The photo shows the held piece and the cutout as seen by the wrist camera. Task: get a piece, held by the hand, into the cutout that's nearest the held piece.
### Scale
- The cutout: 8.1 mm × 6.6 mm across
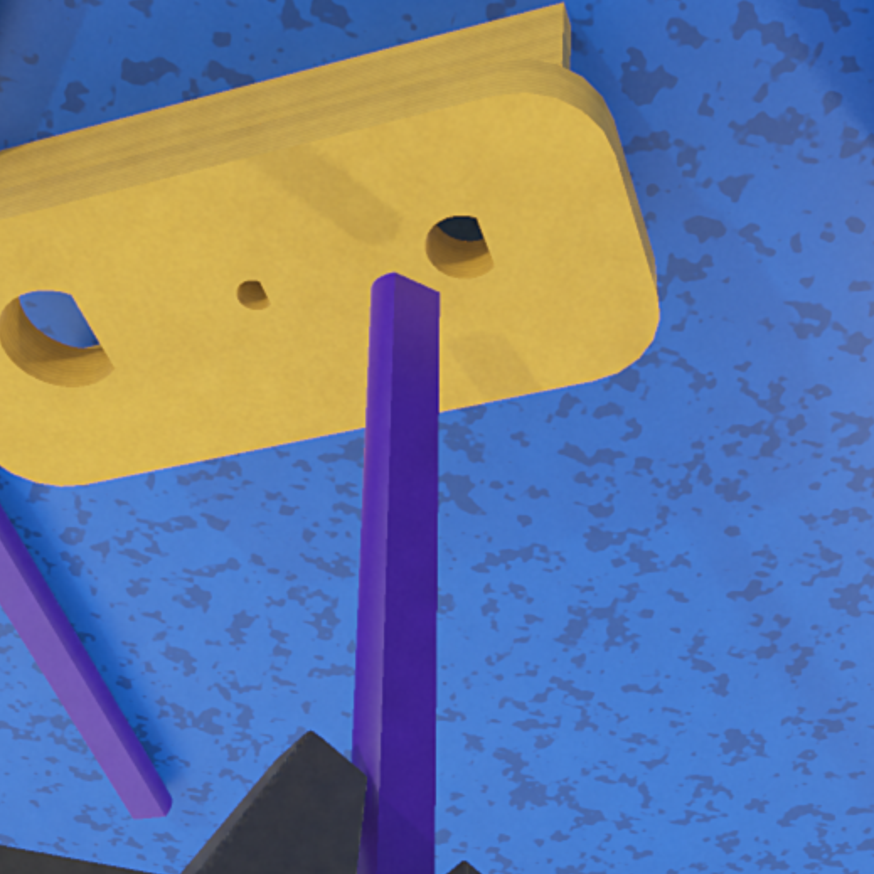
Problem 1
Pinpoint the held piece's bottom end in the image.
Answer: x=405, y=290

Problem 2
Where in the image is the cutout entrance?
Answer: x=463, y=247

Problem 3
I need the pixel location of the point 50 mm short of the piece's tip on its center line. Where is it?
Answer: x=392, y=793

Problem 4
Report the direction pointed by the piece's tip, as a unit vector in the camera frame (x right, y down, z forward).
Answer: [-0.02, -0.83, 0.56]

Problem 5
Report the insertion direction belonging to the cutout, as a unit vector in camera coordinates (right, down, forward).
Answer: [0.05, -0.58, 0.81]

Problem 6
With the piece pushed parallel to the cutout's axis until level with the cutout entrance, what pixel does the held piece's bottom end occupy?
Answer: x=411, y=257

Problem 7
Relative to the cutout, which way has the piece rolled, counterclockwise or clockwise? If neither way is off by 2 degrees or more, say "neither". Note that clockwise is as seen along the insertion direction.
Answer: counterclockwise

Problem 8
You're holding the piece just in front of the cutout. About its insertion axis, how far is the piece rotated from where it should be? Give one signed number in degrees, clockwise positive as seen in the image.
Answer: -32°

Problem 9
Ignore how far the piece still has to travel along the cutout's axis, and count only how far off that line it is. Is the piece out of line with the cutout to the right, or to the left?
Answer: left

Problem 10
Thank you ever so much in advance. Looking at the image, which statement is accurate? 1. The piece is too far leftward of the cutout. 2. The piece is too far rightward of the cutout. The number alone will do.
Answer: 1

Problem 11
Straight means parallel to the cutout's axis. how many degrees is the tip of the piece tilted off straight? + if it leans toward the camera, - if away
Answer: +20°

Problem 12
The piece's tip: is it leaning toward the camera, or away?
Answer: toward

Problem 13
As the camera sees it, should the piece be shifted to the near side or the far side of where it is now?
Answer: the near side

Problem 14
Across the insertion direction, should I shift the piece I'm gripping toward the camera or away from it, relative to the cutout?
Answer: I should shift it toward the camera.

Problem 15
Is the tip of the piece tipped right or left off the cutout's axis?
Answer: left

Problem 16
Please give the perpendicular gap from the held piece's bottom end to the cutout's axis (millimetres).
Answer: 6 mm
